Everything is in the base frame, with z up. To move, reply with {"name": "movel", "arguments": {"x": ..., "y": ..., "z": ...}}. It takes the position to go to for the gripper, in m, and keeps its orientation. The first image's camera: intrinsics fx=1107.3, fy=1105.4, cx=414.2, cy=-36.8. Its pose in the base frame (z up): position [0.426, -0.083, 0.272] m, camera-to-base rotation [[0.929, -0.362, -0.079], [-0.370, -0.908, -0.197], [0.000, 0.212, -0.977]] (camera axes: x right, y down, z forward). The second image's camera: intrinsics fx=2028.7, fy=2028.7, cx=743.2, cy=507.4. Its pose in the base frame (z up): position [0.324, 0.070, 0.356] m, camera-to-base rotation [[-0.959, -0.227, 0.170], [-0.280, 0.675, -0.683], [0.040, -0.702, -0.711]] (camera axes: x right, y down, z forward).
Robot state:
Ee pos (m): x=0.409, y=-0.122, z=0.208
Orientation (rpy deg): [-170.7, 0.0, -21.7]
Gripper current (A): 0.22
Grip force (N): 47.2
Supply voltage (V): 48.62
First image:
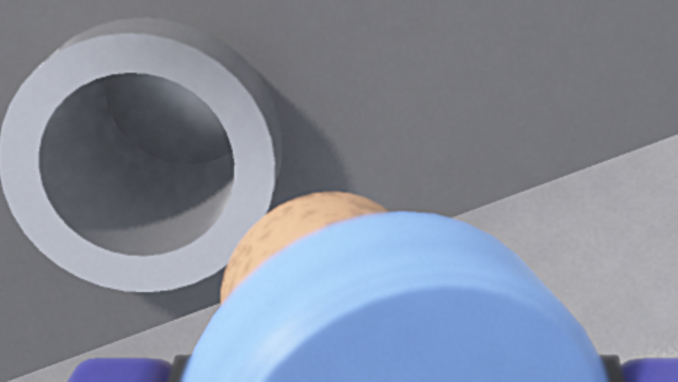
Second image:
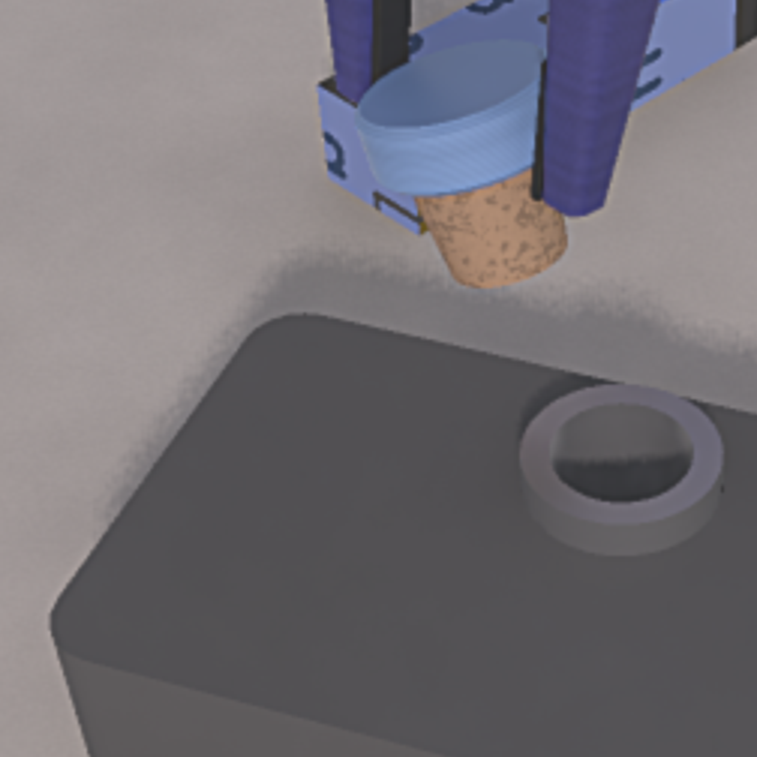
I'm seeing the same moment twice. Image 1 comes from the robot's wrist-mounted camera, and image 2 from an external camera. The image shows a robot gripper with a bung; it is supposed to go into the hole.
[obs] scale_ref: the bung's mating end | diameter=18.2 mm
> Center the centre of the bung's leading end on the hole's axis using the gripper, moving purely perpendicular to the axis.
{"name": "movel", "arguments": {"x": 0.391, "y": -0.114, "z": 0.208}}
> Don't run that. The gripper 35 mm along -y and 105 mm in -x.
{"name": "movel", "arguments": {"x": 0.304, "y": -0.157, "z": 0.208}}
